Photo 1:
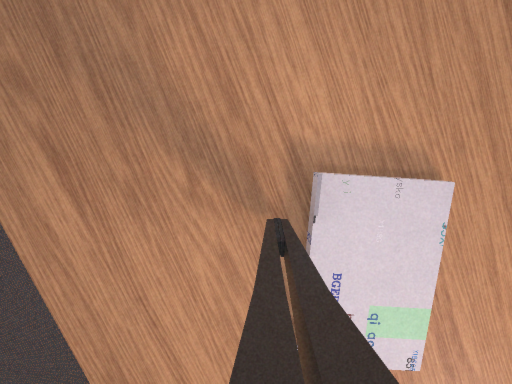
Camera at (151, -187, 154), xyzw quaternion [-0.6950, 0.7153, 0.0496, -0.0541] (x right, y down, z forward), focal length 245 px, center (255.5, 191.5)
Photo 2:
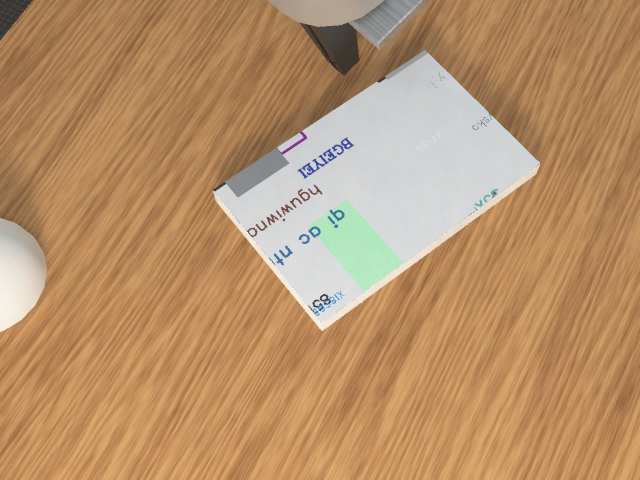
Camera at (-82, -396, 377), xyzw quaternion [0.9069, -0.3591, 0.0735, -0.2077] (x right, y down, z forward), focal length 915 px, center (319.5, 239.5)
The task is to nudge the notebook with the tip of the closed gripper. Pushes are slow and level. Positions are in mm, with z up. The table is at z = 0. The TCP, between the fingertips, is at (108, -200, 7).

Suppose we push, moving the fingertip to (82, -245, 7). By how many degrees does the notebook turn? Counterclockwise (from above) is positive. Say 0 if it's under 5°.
0

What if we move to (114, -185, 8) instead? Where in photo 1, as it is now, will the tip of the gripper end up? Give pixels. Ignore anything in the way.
(252, 216)

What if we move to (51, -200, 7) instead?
(278, 309)
